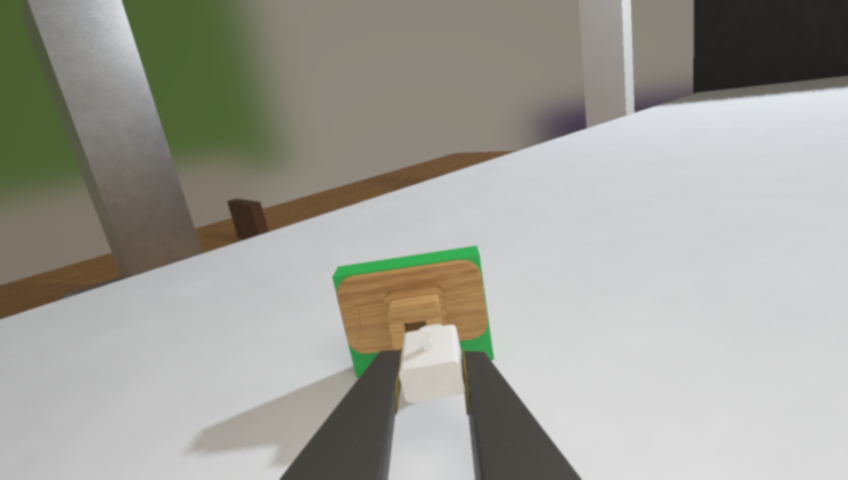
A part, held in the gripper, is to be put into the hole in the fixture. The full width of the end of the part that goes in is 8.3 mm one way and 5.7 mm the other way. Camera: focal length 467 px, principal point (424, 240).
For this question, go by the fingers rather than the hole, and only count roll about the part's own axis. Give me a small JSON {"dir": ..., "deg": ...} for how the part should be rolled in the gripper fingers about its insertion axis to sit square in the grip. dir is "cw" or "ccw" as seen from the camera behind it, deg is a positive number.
{"dir": "cw", "deg": 12}
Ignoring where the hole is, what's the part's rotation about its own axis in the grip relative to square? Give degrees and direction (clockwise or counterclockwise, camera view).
12° counterclockwise
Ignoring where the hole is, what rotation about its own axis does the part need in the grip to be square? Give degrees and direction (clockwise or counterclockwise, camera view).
12° clockwise
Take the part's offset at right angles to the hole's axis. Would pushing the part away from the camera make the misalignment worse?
No
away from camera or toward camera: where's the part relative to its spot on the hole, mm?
toward camera, 3.4 mm
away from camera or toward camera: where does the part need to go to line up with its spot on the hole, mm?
away from camera, 3.4 mm
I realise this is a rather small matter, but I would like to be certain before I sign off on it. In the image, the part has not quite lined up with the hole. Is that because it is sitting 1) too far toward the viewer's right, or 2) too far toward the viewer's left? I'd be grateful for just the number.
1
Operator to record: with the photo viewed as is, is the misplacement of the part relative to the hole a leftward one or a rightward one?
Rightward
